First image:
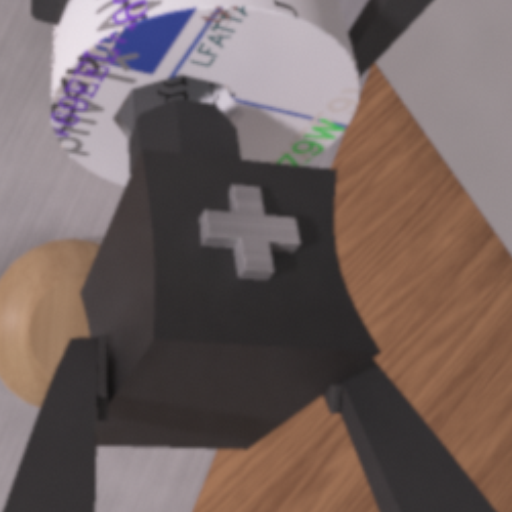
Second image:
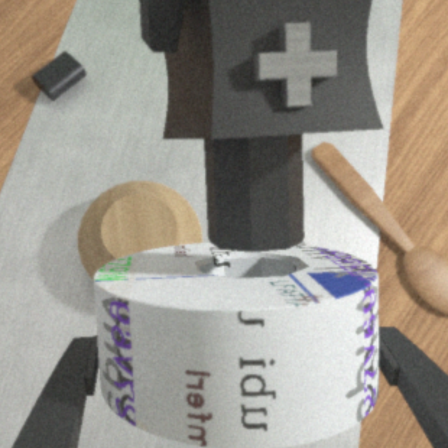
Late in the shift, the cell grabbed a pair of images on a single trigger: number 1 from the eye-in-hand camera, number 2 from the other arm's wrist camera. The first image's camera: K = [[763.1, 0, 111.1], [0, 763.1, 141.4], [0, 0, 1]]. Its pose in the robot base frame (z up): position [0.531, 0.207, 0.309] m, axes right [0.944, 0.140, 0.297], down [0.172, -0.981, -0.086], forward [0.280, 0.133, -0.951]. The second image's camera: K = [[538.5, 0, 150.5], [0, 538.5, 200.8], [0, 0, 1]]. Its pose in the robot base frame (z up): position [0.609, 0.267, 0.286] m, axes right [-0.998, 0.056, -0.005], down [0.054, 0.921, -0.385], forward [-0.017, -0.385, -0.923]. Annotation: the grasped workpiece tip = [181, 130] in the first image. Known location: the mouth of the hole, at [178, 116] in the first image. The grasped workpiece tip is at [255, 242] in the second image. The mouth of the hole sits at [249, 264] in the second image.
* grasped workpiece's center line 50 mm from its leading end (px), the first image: [207, 391]
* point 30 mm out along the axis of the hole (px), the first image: [190, 252]
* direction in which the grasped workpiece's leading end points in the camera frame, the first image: [-0.03, -0.81, 0.58]
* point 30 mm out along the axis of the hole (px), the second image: [245, 130]
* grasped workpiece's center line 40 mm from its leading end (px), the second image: [249, 56]
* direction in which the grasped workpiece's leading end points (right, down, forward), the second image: [0.05, 0.99, 0.12]
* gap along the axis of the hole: 5.4 mm
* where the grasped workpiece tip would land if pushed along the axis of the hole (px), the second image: [256, 266]
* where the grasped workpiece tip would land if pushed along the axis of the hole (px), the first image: [179, 108]
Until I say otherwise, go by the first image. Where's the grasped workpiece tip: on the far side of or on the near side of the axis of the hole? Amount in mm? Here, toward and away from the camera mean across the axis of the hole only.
near side, 2.7 mm
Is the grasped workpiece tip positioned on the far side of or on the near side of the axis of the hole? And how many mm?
near side, 2.7 mm
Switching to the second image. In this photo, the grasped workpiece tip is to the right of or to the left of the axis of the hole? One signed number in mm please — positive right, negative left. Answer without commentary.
1.3
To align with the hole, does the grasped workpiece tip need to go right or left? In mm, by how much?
left, 1.3 mm
